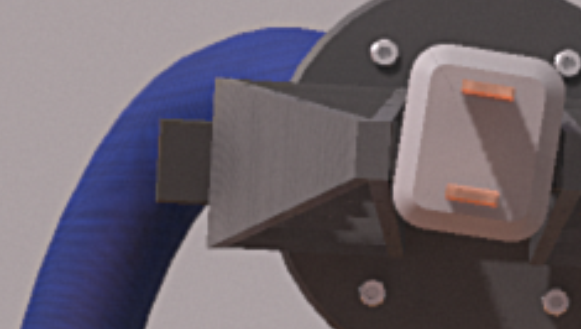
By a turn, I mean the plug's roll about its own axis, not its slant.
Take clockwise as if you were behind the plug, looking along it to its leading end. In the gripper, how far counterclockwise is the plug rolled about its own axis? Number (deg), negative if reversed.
+6
